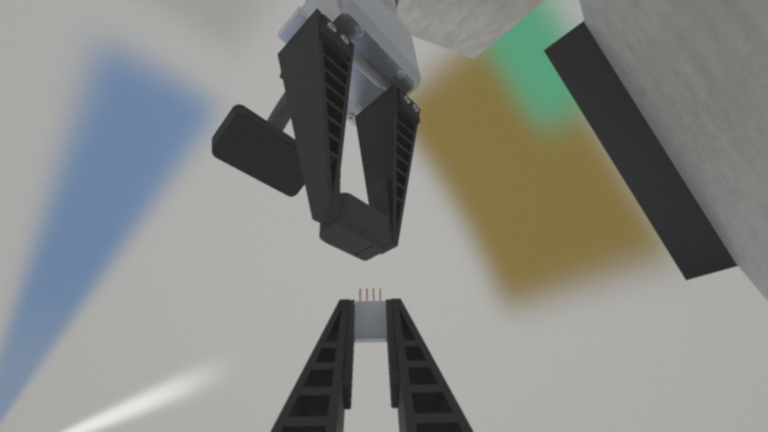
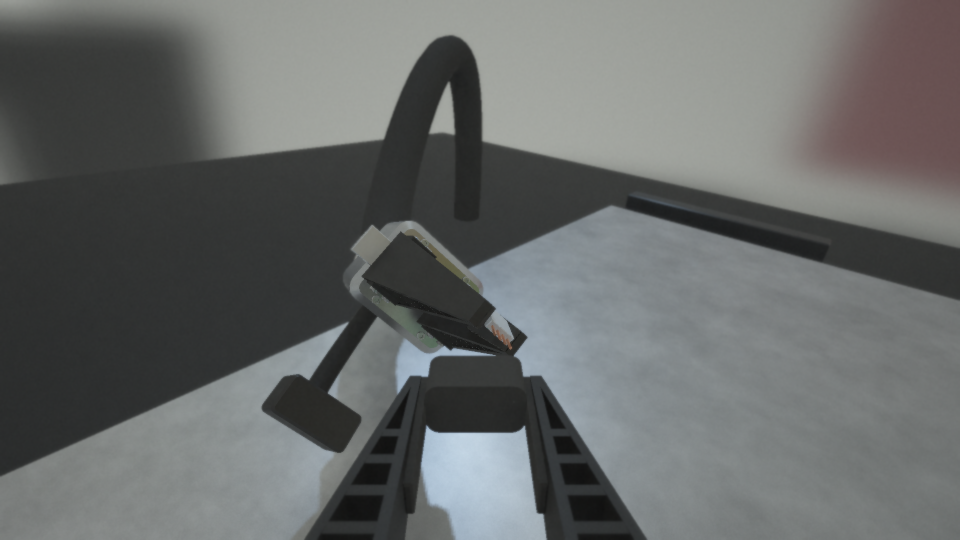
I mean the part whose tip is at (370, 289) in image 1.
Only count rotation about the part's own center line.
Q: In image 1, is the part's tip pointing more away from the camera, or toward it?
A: Away
